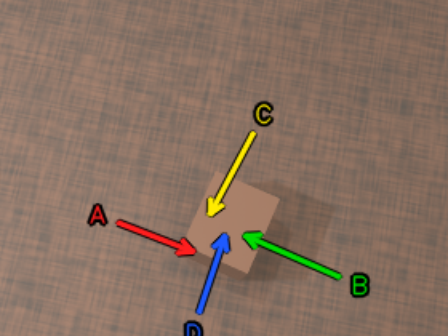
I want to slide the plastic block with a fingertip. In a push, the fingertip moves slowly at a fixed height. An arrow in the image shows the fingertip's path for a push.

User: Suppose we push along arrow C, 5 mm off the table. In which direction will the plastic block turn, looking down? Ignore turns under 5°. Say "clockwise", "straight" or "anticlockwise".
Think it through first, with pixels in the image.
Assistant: The push goes from (253, 133) to (210, 213).
In the image, it goes mostly down.
The center of mass is at (227, 227).
The push's line passes left of the center of mass.
Pushing down, left of the center of mass, turns it counterclockwise.
Answer: anticlockwise
